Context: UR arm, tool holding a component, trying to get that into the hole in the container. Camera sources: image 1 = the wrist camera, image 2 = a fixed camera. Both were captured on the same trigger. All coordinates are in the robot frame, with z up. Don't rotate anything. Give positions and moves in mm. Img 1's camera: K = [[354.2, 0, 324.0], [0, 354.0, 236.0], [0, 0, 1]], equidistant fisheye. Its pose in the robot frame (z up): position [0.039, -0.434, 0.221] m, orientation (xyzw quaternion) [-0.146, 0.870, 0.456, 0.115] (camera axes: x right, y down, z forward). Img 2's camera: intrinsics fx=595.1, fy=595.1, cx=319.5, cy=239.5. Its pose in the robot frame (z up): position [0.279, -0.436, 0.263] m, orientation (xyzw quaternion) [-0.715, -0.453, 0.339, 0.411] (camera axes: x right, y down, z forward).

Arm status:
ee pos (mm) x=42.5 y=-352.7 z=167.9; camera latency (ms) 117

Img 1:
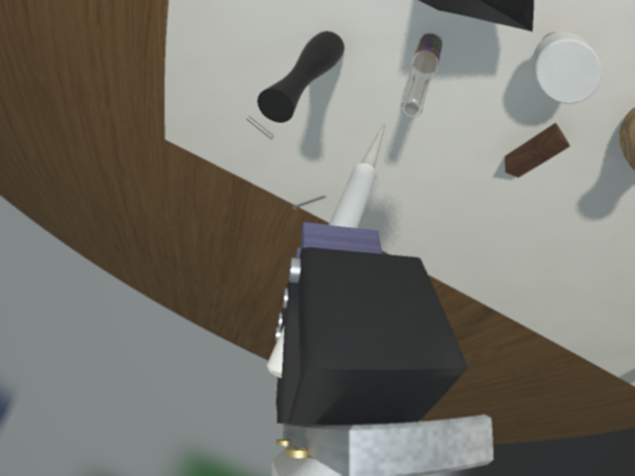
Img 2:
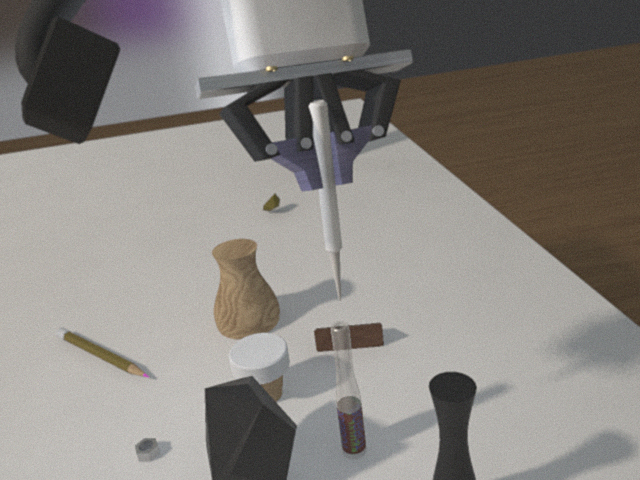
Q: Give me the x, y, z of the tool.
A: x=42.5 y=-352.7 z=167.9
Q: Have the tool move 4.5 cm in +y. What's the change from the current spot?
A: x=0.0 y=45.0 z=0.0
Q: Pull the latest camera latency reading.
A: 117 ms
